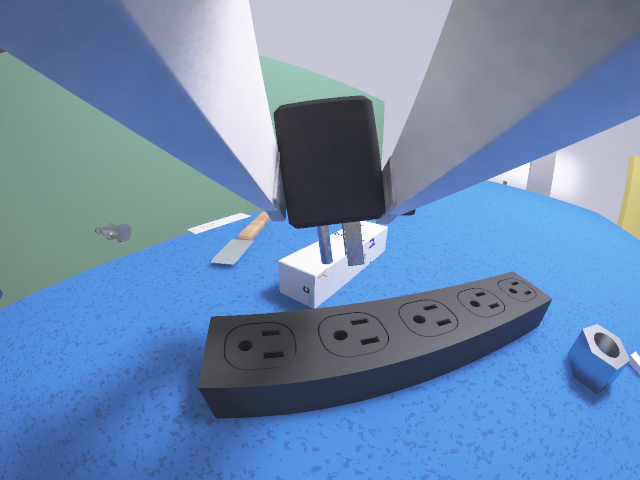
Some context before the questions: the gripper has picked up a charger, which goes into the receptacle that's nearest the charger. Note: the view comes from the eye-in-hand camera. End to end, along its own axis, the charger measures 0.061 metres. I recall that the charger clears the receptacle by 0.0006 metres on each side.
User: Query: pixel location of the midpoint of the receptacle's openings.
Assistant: [353, 332]
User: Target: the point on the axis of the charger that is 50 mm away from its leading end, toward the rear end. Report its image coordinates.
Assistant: [325, 135]
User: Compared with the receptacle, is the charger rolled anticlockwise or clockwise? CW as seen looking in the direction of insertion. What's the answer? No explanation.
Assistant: clockwise
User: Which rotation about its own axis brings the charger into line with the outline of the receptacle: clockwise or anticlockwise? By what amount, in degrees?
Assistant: anticlockwise, 13°
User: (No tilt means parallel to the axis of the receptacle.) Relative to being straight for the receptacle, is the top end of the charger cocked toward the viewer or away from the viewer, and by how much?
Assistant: Away from the viewer, 7°
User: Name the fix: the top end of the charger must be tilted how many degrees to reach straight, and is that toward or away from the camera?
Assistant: 7 degrees toward the camera
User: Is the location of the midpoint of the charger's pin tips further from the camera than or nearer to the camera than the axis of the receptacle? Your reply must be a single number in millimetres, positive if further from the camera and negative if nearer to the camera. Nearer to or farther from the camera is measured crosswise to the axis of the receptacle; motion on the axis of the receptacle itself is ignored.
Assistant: 11
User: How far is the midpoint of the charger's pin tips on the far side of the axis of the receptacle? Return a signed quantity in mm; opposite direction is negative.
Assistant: 11
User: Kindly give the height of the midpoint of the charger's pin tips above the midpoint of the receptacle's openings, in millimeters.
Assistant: 28 mm
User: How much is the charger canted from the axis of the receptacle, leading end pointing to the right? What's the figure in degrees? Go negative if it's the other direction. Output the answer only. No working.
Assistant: 10
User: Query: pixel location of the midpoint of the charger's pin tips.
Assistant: [341, 261]
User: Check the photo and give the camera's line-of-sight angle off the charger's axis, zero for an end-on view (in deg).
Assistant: 70°
